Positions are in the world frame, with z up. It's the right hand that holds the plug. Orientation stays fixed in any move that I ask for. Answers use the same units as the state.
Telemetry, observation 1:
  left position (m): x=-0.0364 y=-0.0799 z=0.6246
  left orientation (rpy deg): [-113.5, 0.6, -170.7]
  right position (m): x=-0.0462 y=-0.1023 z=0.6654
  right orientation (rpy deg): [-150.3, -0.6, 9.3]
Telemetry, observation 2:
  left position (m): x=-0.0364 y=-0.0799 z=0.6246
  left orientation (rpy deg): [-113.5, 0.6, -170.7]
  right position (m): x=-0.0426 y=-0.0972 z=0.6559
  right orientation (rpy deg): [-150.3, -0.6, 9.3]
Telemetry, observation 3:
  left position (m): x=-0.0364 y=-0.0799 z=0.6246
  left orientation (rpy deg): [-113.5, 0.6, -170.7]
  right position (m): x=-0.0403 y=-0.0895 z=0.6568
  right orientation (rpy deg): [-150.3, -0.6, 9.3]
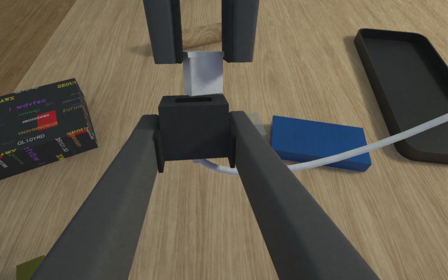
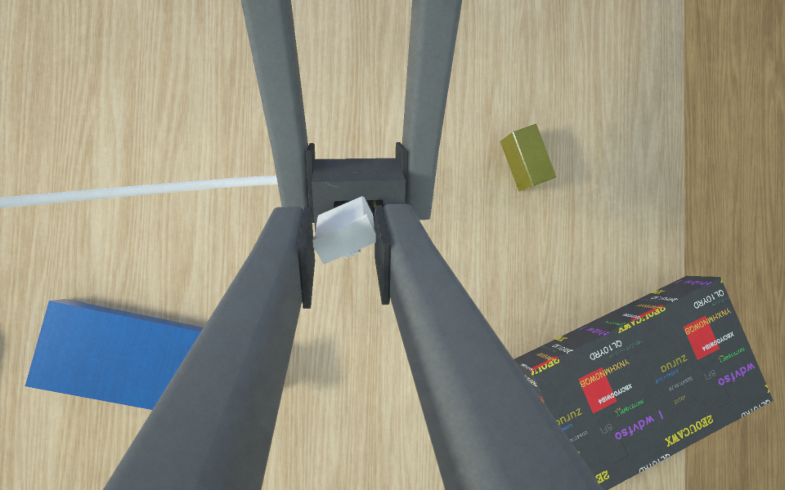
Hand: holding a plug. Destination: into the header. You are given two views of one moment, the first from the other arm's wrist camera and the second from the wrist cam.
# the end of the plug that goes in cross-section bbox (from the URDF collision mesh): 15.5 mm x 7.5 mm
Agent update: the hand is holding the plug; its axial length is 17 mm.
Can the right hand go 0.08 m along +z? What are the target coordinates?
x=-0.0403 y=-0.0895 z=0.7368
